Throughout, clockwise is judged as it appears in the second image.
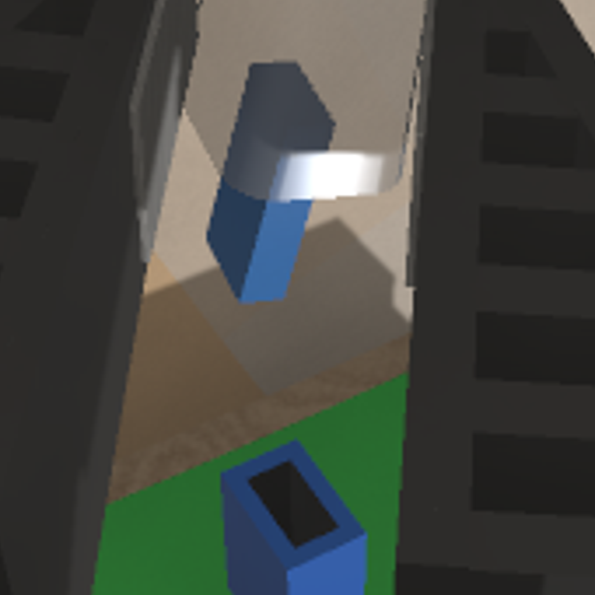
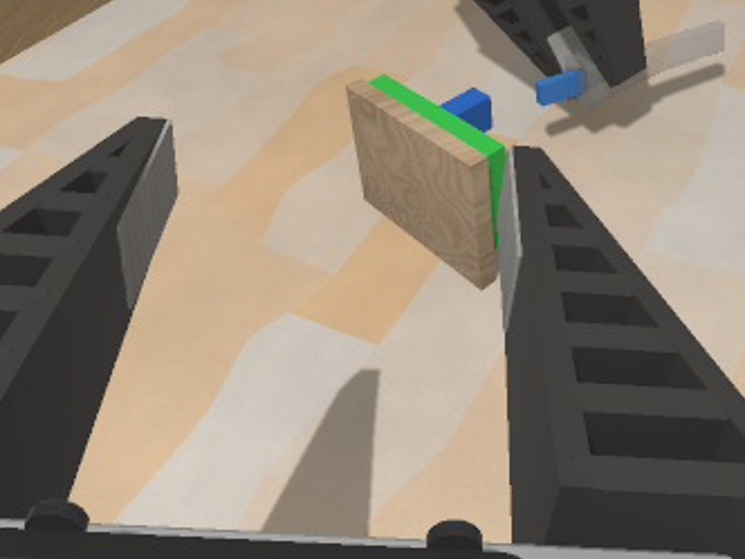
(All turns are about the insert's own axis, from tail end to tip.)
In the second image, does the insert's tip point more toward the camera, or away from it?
toward
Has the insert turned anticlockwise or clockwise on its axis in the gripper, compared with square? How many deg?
28 deg clockwise
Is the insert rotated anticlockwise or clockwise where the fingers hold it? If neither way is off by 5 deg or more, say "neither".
clockwise
